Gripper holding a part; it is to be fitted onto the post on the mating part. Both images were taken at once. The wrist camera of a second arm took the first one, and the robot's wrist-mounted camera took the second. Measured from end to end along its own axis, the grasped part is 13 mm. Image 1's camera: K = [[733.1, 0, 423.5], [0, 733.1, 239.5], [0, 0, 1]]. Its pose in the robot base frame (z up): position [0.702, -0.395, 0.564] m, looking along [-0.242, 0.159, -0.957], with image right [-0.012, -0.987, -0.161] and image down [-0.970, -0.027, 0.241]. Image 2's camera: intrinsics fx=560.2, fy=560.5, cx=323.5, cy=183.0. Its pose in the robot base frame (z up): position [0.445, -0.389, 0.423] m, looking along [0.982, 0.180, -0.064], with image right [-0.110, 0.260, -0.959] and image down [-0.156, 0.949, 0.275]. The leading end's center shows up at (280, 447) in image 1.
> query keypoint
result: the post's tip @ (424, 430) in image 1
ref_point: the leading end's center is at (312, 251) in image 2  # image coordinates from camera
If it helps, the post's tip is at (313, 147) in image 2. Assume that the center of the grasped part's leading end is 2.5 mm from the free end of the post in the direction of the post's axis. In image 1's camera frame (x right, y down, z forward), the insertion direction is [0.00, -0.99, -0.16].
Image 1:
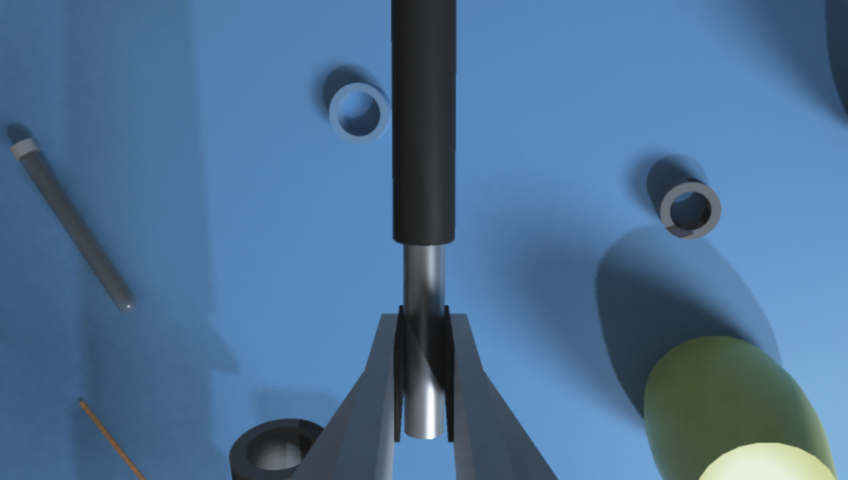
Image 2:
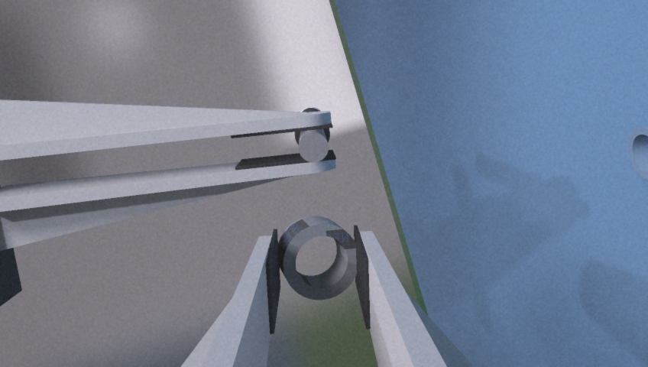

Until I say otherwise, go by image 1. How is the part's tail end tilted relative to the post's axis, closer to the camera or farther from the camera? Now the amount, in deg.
12 deg farther

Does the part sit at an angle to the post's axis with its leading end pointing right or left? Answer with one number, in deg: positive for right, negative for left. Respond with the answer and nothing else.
-2
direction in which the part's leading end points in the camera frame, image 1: [-0.02, -0.93, -0.36]
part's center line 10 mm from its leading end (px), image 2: (319, 259)
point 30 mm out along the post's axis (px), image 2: (314, 160)
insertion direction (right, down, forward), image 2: [-0.03, -0.18, 0.98]
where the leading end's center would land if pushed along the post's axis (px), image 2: (312, 249)
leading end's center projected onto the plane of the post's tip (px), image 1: (280, 437)

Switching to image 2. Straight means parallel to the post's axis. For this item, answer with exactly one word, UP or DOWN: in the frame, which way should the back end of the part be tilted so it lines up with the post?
DOWN

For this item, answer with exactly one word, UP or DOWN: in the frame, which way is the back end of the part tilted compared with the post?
UP
